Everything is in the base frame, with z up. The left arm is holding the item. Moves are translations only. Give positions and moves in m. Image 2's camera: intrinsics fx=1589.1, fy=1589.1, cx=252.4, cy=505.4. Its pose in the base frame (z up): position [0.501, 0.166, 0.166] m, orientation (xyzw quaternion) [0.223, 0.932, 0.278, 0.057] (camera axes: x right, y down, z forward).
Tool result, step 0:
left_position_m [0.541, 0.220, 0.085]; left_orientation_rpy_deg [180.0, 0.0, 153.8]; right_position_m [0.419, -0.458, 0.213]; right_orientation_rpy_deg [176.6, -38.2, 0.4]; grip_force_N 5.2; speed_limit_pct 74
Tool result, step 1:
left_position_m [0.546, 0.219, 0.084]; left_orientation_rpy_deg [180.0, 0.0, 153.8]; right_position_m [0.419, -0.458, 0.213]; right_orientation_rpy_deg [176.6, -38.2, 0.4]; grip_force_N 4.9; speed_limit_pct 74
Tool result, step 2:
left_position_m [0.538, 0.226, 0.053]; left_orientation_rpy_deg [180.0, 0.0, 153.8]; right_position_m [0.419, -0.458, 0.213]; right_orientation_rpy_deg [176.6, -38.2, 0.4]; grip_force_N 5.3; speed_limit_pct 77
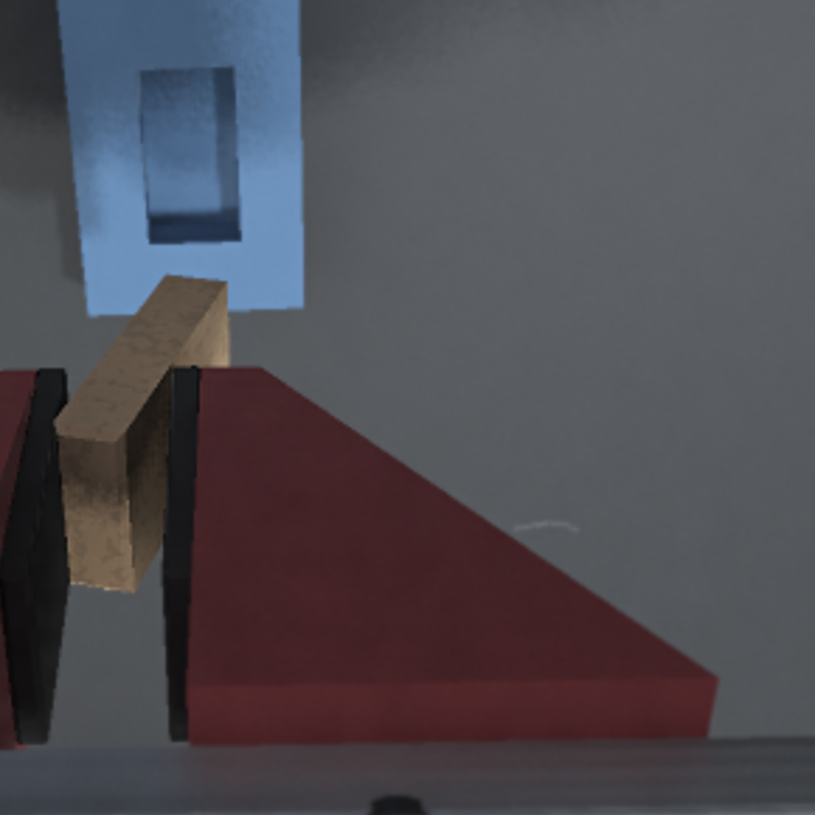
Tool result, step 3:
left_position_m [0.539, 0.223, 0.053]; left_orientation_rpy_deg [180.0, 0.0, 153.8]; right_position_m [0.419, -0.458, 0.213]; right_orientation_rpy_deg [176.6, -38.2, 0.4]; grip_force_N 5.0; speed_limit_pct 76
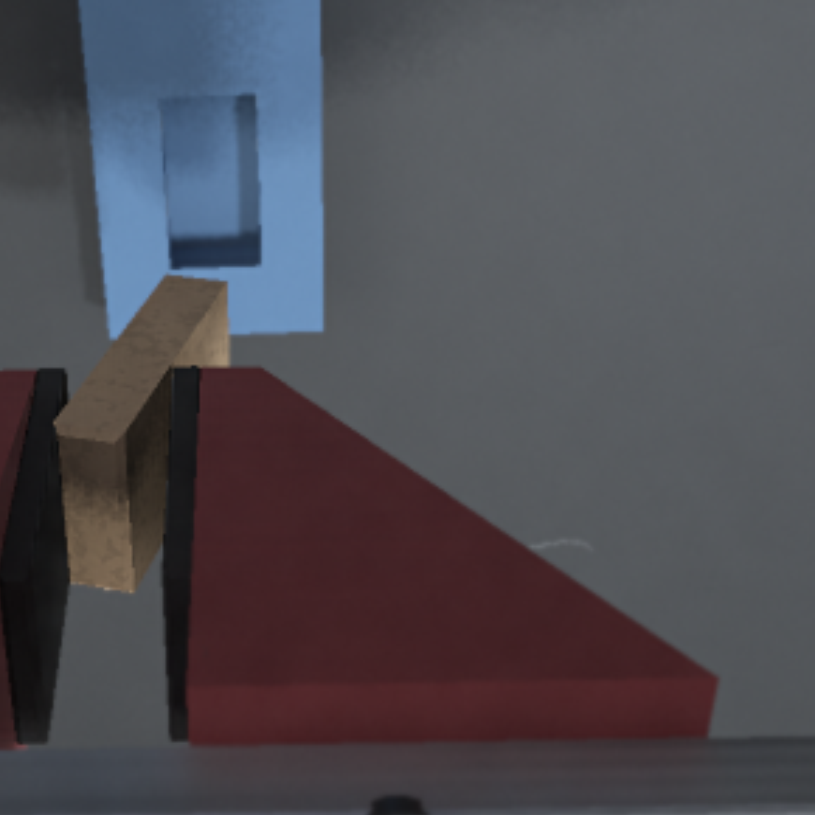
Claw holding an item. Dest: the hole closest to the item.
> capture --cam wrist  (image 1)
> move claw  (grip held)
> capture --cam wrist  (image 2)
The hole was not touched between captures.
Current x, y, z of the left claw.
[0.539, 0.223, 0.053]

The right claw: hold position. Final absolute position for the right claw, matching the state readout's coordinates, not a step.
[0.419, -0.458, 0.213]
